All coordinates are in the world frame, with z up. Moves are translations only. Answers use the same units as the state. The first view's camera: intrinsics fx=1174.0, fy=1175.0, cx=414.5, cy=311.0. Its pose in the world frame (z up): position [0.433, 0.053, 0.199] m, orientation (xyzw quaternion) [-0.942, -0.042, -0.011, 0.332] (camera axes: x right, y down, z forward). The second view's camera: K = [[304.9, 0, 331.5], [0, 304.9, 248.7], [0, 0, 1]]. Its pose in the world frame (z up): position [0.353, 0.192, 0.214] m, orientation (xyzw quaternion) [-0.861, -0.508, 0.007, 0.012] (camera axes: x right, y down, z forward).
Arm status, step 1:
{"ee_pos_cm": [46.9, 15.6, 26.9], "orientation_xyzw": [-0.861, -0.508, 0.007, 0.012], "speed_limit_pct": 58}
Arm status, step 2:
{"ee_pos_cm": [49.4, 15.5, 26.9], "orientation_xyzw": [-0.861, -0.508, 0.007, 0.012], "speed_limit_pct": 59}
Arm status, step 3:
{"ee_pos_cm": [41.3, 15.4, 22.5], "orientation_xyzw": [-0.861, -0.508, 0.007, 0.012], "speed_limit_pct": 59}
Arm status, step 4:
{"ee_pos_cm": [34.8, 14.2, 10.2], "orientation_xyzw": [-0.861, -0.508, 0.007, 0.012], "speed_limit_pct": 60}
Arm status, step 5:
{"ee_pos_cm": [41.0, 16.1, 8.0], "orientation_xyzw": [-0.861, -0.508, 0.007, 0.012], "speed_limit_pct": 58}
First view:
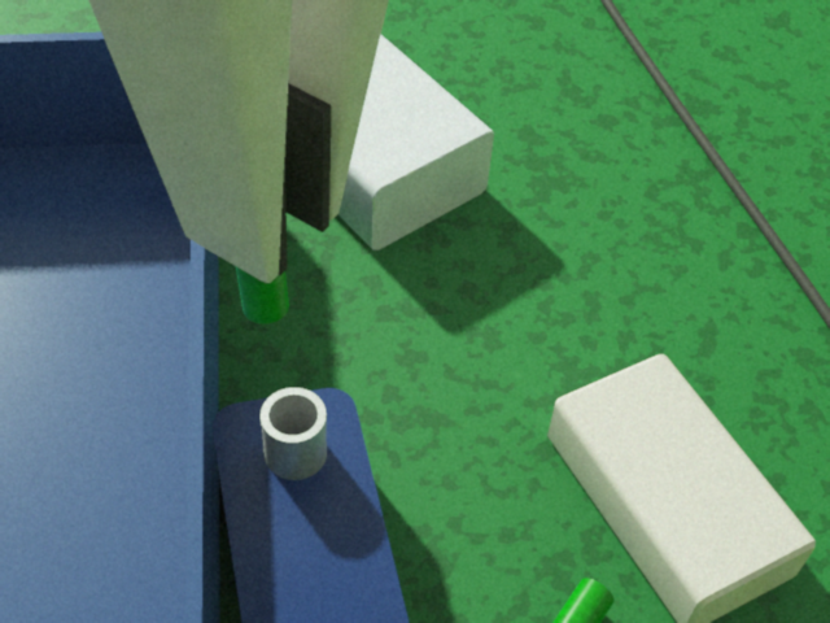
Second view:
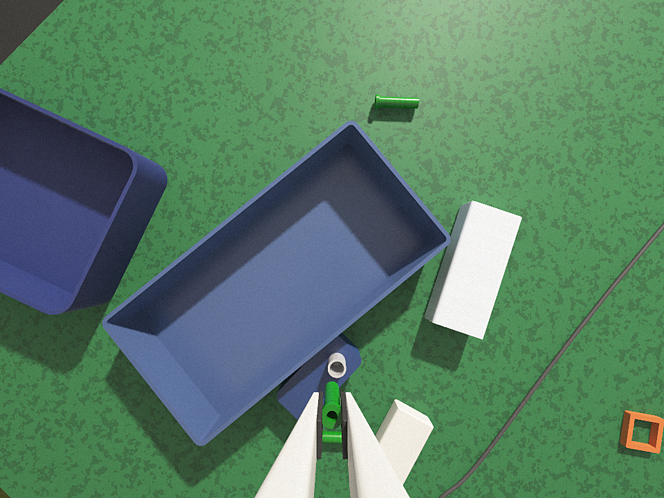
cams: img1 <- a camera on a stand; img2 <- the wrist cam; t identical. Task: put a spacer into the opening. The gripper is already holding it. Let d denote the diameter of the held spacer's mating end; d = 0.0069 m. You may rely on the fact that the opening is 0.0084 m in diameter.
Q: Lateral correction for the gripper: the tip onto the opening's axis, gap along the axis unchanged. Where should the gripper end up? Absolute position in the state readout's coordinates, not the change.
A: [41.3, 16.3, 8.0]
